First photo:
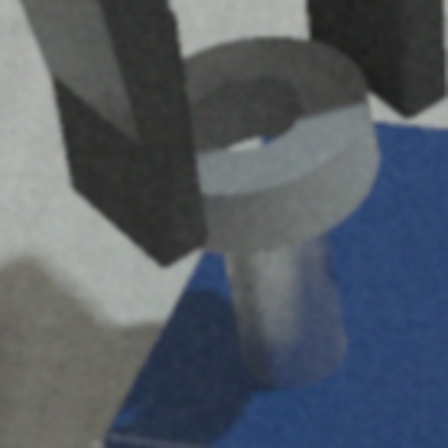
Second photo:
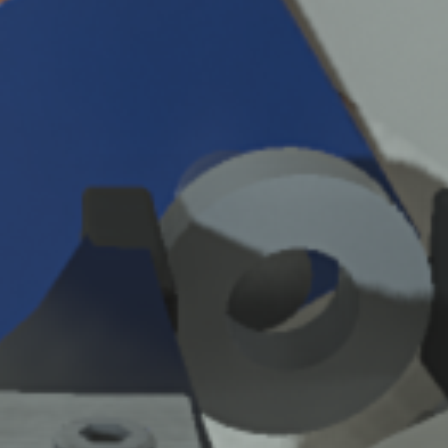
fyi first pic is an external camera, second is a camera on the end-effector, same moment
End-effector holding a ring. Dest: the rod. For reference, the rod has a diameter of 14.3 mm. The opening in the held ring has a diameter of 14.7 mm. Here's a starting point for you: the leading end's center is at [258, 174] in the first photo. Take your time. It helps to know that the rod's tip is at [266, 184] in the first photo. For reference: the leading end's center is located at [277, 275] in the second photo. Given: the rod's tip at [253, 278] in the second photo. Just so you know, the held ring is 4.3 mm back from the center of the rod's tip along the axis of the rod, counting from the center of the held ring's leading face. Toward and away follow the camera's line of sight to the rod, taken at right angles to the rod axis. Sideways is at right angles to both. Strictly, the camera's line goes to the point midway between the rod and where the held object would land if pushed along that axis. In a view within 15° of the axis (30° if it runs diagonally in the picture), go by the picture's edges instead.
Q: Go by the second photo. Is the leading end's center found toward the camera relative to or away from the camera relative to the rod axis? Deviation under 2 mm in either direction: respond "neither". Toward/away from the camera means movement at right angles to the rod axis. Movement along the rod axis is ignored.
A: neither
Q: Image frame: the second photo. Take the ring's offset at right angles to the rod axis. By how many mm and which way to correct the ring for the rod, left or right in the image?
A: 2.8 mm left
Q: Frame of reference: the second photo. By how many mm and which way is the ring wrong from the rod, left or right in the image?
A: 2.8 mm right
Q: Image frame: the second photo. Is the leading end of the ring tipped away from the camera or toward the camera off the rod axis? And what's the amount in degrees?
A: toward, 1 deg
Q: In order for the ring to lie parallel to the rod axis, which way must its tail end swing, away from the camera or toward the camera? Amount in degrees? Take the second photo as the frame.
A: toward, 1 deg
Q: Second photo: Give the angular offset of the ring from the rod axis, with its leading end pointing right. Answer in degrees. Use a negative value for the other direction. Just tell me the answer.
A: -1
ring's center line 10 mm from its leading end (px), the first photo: [246, 114]
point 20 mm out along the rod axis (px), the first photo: [245, 61]
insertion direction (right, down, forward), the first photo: [0.19, 0.69, 0.70]
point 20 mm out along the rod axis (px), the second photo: [276, 350]
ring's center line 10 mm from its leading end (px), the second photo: [293, 309]
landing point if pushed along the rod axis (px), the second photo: [272, 261]
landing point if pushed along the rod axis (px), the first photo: [263, 200]
